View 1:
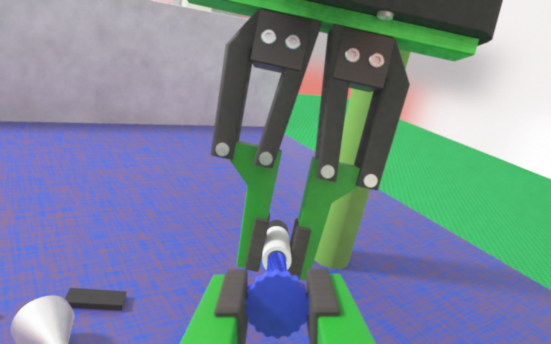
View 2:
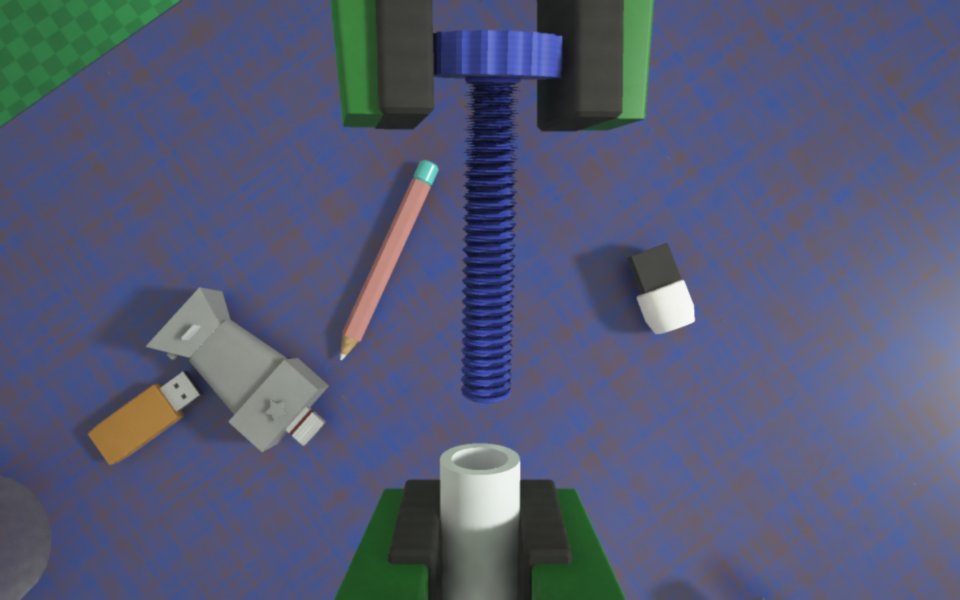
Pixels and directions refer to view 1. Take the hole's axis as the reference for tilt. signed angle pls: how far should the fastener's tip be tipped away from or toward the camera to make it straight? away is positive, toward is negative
-5°
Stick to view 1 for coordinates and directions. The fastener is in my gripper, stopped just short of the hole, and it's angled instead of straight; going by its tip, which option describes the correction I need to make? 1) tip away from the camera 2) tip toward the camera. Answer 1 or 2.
2
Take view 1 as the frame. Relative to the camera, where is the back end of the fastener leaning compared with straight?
Toward the camera
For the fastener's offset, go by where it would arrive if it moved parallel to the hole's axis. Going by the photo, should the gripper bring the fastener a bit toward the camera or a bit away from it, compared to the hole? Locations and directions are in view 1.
A bit away from the camera, 3.1 mm.
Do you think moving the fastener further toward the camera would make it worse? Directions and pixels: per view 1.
Yes
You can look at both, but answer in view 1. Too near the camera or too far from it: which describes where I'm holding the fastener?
Too near the camera.
